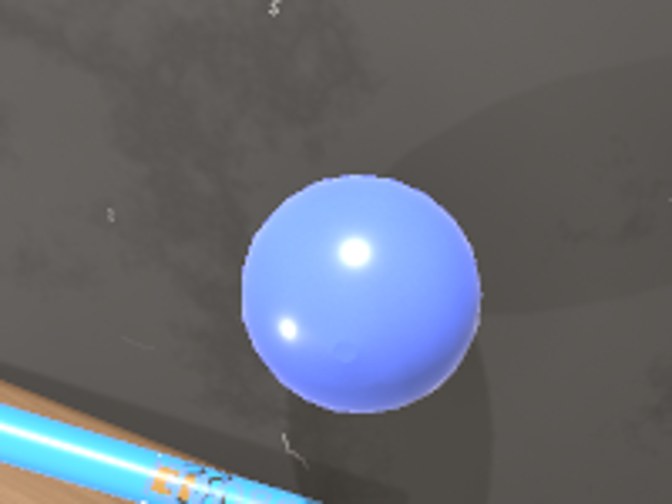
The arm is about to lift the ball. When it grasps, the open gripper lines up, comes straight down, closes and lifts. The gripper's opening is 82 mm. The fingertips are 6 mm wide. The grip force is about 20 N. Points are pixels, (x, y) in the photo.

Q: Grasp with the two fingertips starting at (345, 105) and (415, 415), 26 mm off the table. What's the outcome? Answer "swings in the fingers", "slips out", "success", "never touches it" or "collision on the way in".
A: success
